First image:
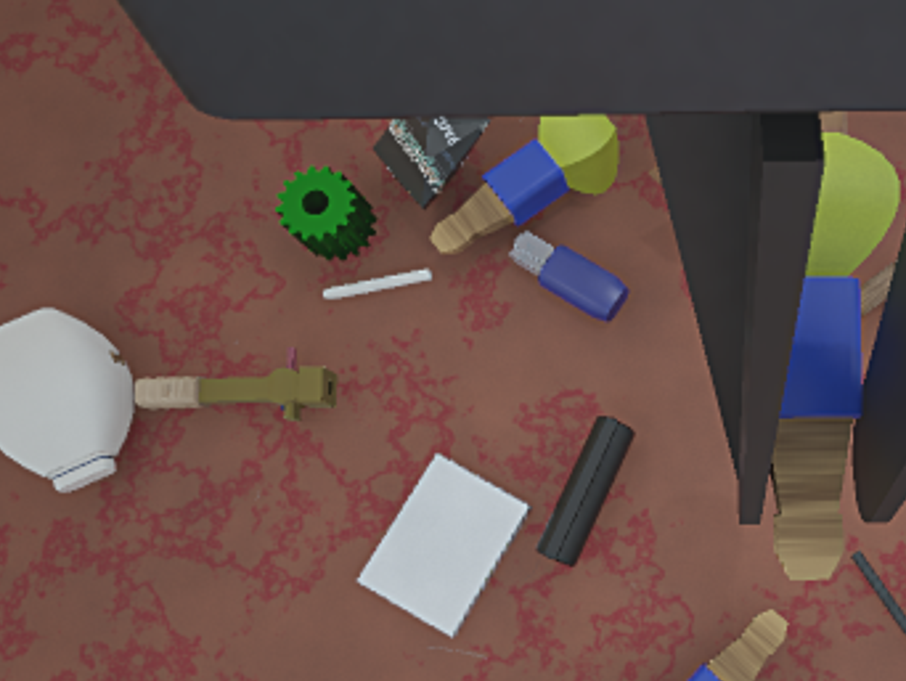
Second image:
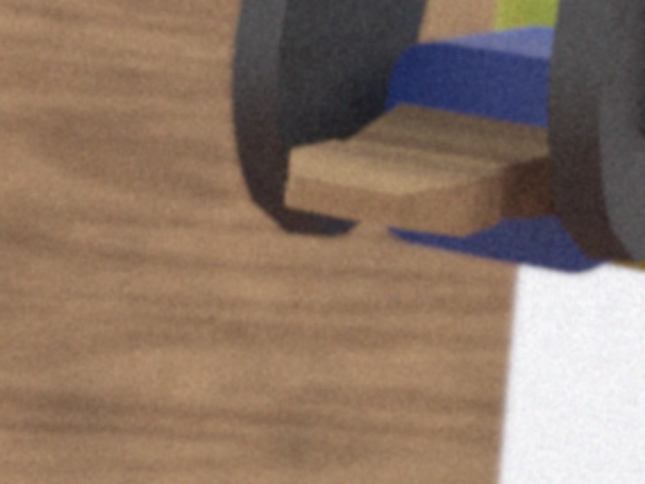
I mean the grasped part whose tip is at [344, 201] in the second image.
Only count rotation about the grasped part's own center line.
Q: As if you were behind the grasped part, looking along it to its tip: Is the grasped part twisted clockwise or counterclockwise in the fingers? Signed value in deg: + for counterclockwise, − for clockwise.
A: 6
